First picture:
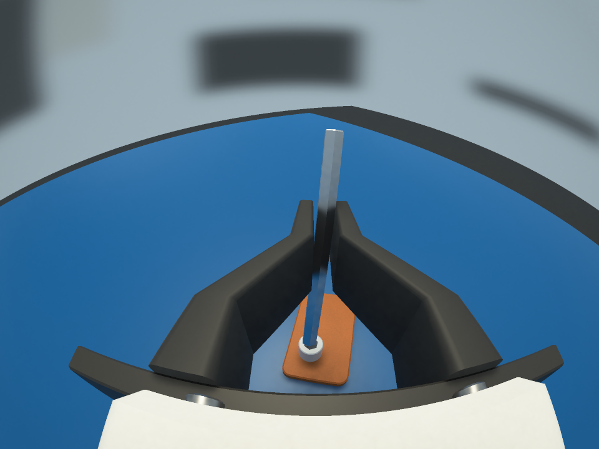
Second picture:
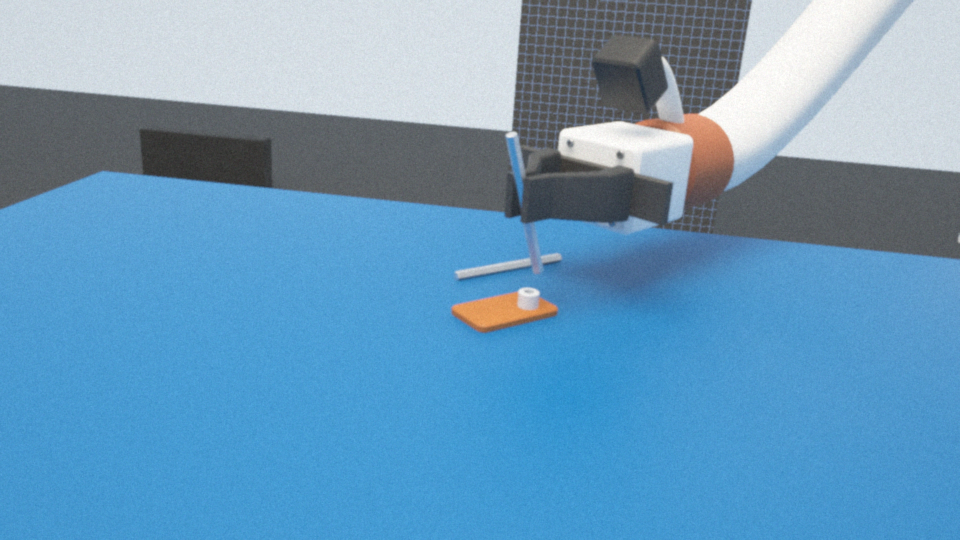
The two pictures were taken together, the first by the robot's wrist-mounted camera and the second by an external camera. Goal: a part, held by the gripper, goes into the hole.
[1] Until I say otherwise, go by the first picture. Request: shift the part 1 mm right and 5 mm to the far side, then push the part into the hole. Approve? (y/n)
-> No. Swing the part's tail end 3 degrees left and 18 degrees to the near side, pivoting on its tip. Twist it 11 degrees clockwise, as seen from its tail end. Then make that move, and push it straight in.
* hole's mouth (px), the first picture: x=310, y=343
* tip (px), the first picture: x=309, y=341
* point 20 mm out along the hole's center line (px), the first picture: x=312, y=319
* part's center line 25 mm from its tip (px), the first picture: x=316, y=291
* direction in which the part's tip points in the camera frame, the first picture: [-0.08, 0.95, 0.31]
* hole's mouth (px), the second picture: x=529, y=291
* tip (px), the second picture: x=538, y=271
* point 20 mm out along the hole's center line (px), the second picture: x=532, y=256
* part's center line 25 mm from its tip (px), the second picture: x=530, y=230
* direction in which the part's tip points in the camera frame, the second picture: [0.20, 0.85, 0.49]
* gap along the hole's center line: 11 mm
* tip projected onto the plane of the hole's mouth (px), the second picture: x=536, y=290
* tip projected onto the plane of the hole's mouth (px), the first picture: x=308, y=353
